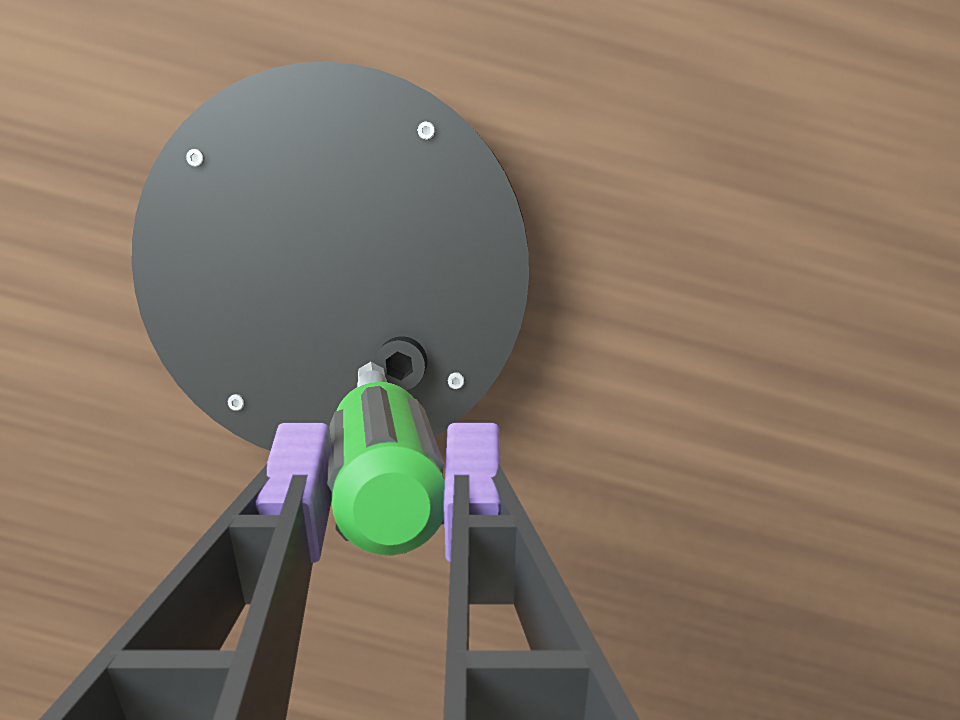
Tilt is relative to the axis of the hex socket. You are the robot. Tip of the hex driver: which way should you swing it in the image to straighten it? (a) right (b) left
a

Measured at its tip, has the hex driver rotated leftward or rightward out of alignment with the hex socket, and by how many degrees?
Leftward, 11°

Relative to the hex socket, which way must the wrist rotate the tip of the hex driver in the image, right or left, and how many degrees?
Right, 11 degrees

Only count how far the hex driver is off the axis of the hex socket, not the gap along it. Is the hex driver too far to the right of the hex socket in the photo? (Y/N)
N

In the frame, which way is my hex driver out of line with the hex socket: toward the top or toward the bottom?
bottom

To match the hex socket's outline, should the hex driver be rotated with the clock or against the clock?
against

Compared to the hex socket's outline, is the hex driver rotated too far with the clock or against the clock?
with
